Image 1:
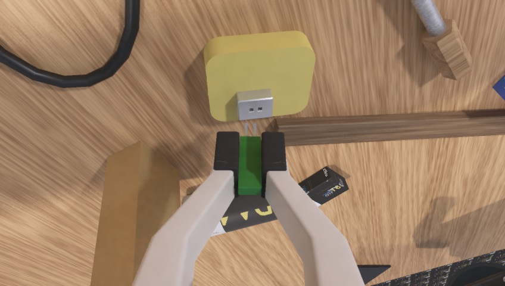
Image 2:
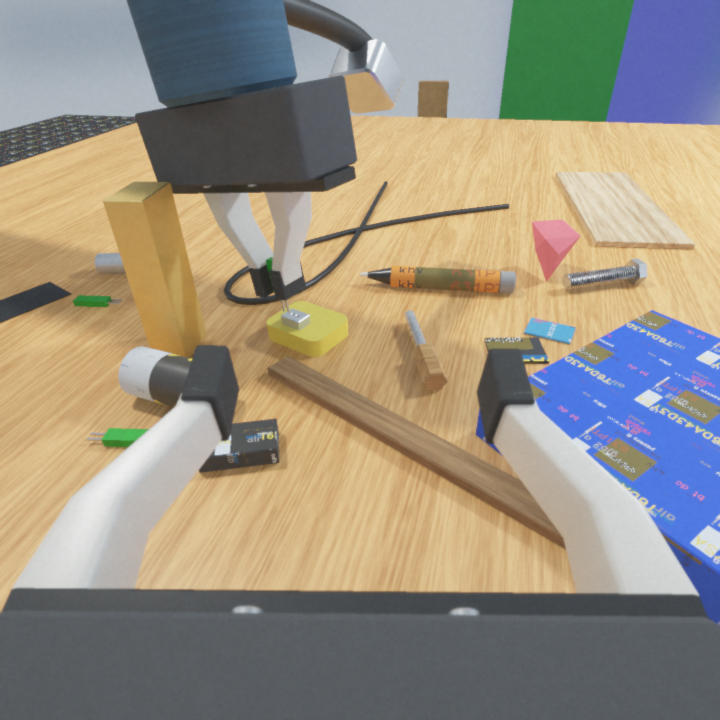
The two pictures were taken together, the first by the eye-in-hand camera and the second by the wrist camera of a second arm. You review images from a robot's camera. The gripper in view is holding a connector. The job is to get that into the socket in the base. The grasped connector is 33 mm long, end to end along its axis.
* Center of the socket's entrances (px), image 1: [255, 109]
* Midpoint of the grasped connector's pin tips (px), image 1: [250, 123]
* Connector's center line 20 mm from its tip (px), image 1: [250, 162]
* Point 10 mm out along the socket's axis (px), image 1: [260, 127]
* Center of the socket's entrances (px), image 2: [295, 314]
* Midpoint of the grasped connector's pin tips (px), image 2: [286, 311]
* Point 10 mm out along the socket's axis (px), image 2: [293, 300]
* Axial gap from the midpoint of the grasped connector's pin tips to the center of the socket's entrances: 3.6 mm
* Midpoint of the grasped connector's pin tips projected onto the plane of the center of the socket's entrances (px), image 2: [287, 316]
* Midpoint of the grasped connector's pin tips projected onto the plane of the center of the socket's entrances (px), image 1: [249, 117]
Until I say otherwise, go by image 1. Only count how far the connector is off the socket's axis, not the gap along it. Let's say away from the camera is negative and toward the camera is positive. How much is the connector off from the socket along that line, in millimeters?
-3.6 mm
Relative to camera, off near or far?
Far
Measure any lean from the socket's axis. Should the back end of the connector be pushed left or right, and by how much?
Right, 10°
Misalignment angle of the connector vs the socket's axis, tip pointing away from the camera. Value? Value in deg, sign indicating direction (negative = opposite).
+2
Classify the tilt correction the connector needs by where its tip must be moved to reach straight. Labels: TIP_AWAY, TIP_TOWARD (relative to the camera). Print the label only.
TIP_TOWARD
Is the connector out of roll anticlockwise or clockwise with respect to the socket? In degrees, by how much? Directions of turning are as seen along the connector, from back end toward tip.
Can't tell exactly from this view: somewhere between 21° clockwise and 9° anticlockwise. I'd look again from closer, or from another side.
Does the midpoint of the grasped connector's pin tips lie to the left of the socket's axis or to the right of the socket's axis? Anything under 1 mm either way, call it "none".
Left
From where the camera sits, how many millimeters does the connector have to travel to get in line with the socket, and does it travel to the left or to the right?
3.3 mm, to the right
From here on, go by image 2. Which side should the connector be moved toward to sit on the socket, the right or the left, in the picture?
right
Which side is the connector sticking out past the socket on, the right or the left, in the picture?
left
